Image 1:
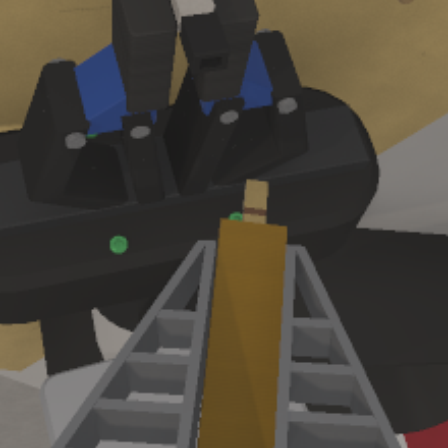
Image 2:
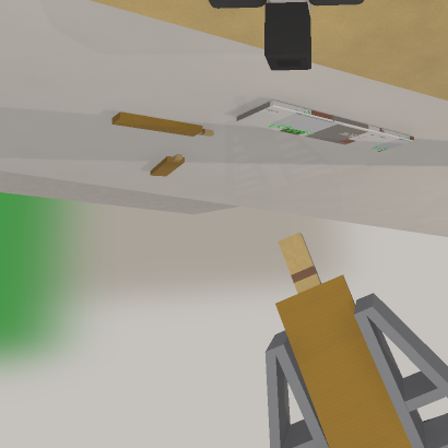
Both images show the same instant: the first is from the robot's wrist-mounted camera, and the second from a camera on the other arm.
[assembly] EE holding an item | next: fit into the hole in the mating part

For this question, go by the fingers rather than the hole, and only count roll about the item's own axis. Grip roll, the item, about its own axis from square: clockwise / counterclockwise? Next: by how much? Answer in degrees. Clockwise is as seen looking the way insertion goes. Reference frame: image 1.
8 degrees clockwise
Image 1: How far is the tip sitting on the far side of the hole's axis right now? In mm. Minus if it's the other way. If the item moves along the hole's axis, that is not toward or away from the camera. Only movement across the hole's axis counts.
-2.1
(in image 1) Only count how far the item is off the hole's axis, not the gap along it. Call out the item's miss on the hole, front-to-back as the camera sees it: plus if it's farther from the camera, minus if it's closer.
-2.1 mm
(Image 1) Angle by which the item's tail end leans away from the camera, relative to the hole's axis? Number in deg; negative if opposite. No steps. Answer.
-8
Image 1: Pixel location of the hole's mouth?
[210, 63]
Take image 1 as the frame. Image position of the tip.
[256, 184]
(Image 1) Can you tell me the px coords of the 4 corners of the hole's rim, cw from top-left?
[201, 59], [221, 56], [220, 66], [200, 69]
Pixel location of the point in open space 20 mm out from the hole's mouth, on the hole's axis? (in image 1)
[239, 146]
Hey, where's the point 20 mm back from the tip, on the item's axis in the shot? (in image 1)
[248, 283]
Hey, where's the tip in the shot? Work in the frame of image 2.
[289, 237]
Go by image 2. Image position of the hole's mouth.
[288, 64]
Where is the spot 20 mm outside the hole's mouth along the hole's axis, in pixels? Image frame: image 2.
[289, 176]
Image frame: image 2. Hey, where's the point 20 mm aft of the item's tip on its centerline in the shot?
[335, 353]
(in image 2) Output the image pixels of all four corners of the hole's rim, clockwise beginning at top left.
[275, 60], [299, 60], [301, 67], [278, 67]
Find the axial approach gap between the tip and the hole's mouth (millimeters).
29.8
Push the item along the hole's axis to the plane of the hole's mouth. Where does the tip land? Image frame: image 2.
[289, 69]
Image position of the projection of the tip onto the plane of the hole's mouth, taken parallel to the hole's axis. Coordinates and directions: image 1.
[212, 55]
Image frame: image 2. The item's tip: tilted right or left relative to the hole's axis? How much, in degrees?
21 degrees left
